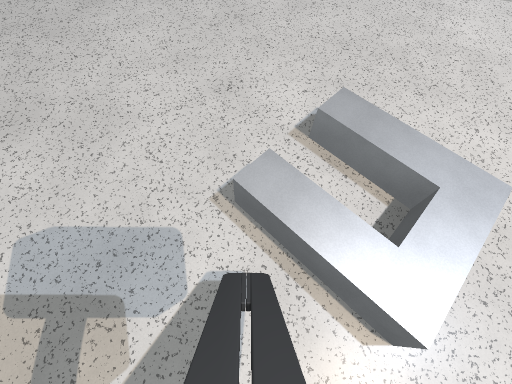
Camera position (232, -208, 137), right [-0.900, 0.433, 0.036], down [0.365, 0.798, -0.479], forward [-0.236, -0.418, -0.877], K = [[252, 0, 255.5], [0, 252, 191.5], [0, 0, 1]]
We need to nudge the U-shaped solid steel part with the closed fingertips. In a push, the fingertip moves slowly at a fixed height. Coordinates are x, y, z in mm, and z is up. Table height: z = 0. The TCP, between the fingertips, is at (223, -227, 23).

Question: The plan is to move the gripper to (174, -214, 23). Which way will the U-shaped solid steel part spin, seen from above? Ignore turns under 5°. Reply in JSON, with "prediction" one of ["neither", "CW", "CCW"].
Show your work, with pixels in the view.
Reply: The push goes from (246, 276) to (354, 254).
In the view, it goes mostly right.
The center of mass is at (374, 202). Projected to the push's height, it's at (382, 195).
The push's line passes below the center of mass.
Pushing right, below the center of mass, turns it counterclockwise.
Answer: {"prediction": "CCW"}
